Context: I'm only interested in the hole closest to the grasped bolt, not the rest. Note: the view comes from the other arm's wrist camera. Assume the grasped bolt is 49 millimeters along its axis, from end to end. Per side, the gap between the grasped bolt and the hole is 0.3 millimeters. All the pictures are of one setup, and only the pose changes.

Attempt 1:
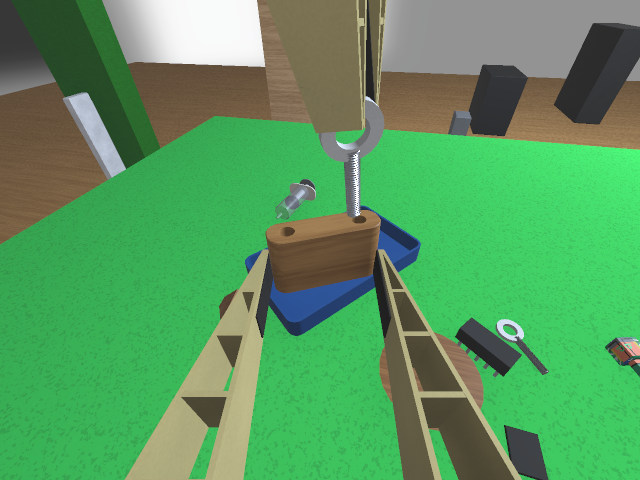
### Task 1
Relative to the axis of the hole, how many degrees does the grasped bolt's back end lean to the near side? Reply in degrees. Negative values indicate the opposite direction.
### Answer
14
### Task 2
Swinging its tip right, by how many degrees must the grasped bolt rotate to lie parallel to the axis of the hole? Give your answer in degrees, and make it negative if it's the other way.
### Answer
-3
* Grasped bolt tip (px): (353, 212)
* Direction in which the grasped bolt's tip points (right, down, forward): [0.10, 0.62, 0.78]

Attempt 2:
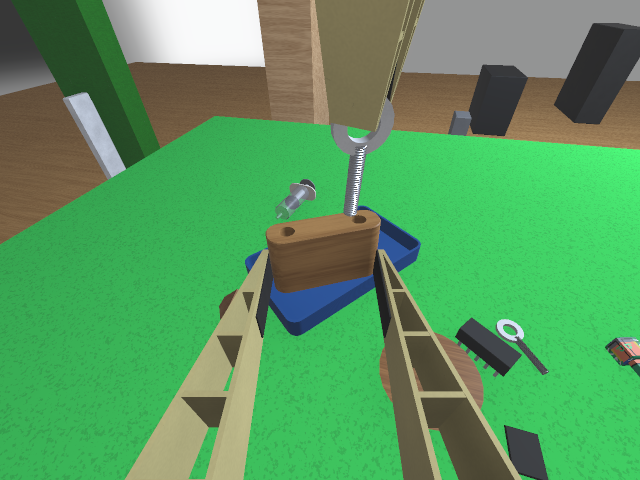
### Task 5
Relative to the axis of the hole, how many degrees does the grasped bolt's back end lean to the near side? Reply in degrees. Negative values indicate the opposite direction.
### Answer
7
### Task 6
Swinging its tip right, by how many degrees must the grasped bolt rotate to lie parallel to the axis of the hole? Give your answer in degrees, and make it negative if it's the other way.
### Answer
4
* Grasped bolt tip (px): (349, 212)
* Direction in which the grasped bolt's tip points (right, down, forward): [-0.04, 0.70, 0.71]
